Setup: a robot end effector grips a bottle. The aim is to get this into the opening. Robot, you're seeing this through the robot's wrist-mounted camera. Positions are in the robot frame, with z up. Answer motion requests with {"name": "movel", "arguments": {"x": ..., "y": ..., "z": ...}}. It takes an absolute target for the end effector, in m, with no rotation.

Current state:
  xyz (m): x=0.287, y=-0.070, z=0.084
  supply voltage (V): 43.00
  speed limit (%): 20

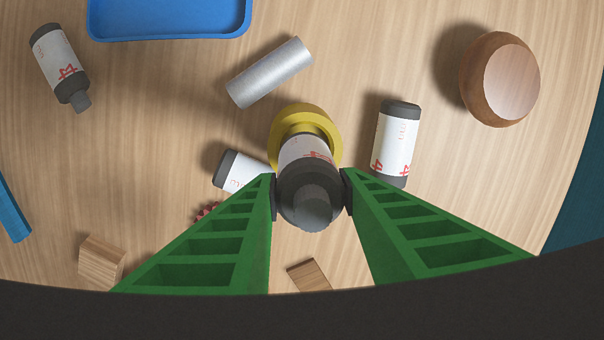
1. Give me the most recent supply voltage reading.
43.00 V

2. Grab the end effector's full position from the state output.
x=0.287, y=-0.070, z=0.084

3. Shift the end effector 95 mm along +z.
{"name": "movel", "arguments": {"x": 0.287, "y": -0.070, "z": 0.179}}
